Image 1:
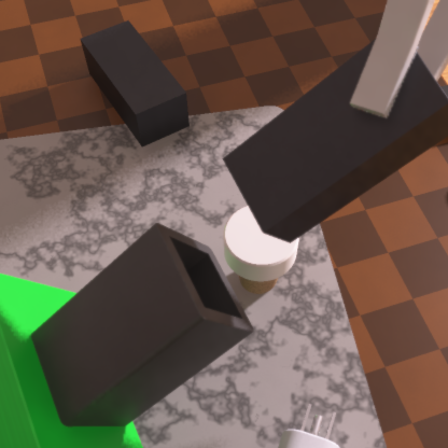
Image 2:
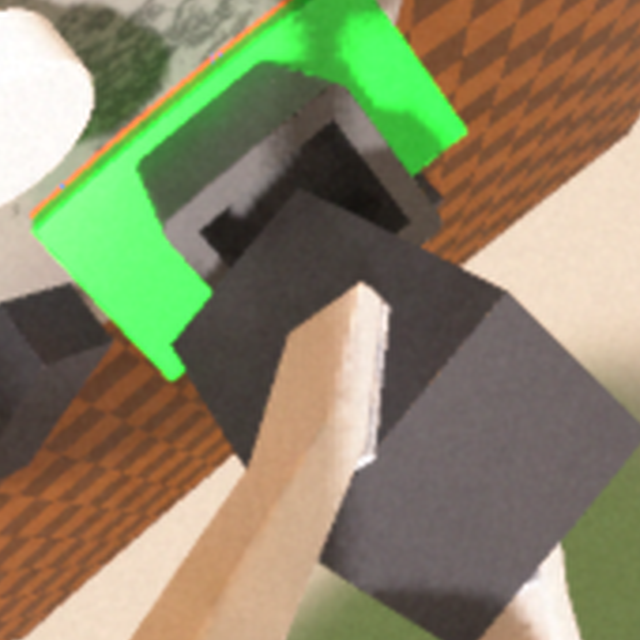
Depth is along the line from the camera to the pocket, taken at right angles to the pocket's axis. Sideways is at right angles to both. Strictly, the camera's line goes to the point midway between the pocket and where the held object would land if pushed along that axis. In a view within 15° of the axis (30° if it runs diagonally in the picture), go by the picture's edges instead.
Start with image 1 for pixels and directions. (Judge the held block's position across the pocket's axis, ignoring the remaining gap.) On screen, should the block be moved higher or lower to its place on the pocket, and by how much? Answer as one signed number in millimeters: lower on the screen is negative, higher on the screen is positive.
-11 mm
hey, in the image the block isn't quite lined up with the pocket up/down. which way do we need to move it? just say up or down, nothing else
down
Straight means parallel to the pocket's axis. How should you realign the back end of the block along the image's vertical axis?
Tilt it up
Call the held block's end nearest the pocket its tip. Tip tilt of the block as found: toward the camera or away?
As found, the tip is tilted 2° away from the camera.
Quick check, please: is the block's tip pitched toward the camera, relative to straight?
No
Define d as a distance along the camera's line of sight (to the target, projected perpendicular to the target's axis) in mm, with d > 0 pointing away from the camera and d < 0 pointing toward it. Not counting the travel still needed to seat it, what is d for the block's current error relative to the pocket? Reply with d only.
9
